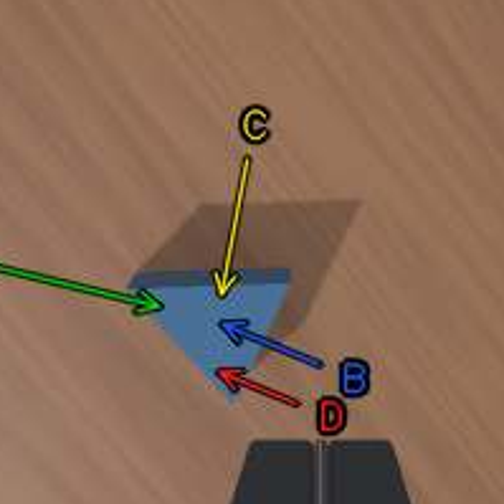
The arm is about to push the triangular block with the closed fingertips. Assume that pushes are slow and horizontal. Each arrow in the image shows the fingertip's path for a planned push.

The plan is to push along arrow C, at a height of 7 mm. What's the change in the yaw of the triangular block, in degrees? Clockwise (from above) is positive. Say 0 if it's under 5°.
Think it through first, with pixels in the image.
The push goes from (247, 158) to (221, 294).
In the image, it goes mostly down.
The center of mass is at (219, 317).
The push's line passes through the center of mass.
Pushing down, through the center of mass, slides it with almost no turn.
Answer: 0
